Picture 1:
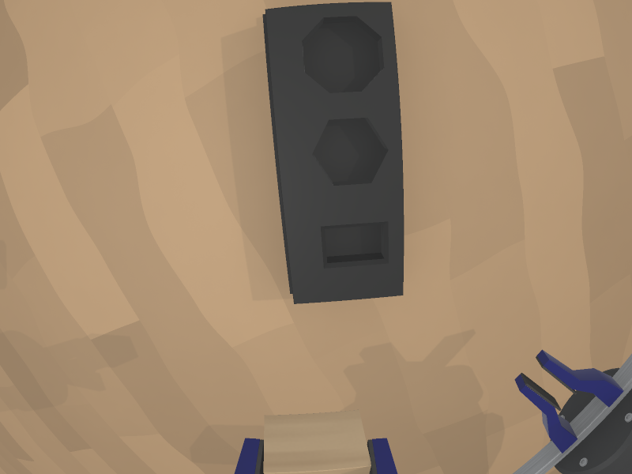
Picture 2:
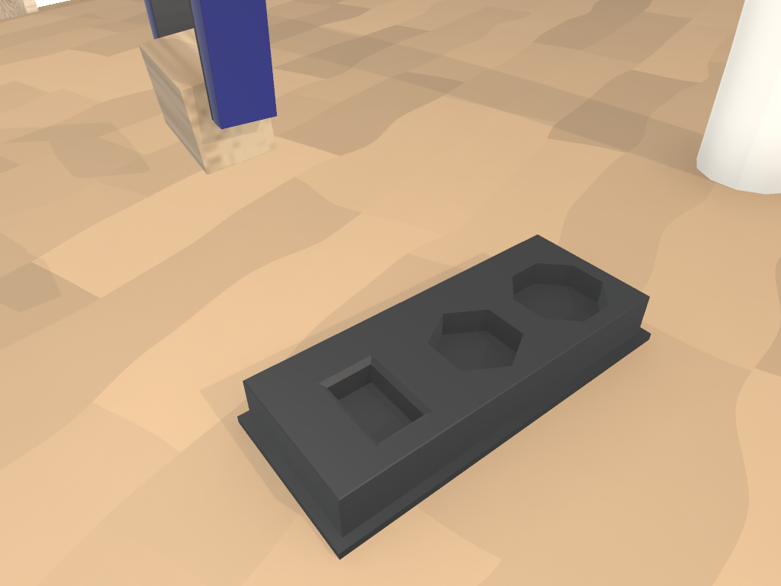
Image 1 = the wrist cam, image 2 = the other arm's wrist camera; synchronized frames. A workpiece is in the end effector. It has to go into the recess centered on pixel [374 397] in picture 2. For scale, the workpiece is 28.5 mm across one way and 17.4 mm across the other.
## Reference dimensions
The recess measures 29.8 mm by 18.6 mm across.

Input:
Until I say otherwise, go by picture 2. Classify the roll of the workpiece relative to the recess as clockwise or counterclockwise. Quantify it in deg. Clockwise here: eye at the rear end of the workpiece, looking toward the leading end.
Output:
clockwise, 4.5°
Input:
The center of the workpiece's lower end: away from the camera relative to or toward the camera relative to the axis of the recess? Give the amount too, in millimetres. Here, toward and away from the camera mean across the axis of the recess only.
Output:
away, 8.2 mm
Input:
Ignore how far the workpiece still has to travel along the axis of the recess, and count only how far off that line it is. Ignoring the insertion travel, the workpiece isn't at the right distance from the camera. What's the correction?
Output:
Bring it closer to the camera.
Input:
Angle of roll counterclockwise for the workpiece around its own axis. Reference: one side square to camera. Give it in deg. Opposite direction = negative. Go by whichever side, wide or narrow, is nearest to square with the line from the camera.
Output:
14.1
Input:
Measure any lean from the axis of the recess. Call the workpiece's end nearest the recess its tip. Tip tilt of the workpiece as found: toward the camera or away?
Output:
As found, the tip is tilted 6.9° away from the camera.
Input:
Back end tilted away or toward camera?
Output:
toward
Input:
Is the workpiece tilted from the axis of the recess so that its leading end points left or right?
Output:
right
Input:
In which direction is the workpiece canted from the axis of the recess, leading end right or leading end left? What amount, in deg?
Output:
right, 3.8°
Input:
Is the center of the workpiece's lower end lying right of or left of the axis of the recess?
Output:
left
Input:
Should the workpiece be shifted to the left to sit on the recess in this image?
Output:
No
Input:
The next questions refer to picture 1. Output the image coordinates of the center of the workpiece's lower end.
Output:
x=312, y=429
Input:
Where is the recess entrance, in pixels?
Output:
x=355, y=245
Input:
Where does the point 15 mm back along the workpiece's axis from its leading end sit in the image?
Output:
x=316, y=468
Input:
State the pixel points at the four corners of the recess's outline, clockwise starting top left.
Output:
x=324, y=230, x=384, y=225, x=384, y=260, x=327, y=264
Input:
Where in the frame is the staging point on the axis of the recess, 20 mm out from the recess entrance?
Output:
x=360, y=260
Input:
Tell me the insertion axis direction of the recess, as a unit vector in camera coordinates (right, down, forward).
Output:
[0.00, -0.32, 0.95]
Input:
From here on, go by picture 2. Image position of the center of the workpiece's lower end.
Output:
x=219, y=135
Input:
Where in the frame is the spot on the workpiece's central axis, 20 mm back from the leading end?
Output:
x=196, y=55
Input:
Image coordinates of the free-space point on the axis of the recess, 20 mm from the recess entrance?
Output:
x=372, y=353
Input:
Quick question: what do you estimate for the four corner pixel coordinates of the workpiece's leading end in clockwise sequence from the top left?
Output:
x=166, y=123, x=229, y=102, x=276, y=148, x=207, y=175
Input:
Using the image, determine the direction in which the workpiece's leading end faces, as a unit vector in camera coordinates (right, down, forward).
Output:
[0.05, 0.70, 0.71]
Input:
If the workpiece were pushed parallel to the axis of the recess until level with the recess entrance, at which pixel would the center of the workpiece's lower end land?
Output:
x=269, y=393
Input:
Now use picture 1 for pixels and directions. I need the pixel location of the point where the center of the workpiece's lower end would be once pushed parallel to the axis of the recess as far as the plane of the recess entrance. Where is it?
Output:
x=313, y=296
